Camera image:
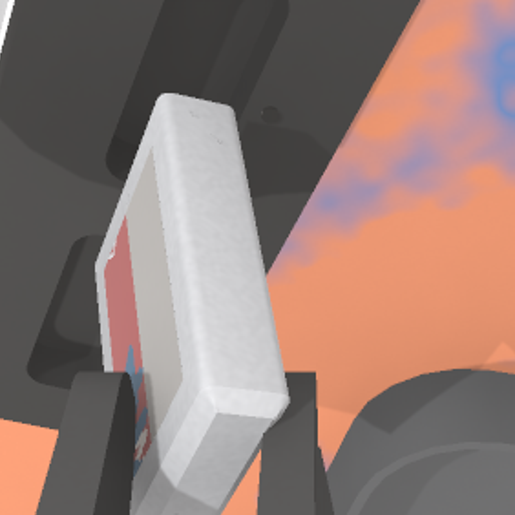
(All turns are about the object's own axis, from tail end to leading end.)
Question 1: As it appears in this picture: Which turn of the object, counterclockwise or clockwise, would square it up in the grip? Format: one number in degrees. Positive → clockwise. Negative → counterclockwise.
-24
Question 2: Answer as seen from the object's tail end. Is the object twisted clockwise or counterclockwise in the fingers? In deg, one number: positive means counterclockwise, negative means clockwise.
-24
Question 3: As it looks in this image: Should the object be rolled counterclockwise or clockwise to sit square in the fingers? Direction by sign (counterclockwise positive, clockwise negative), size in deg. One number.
+24
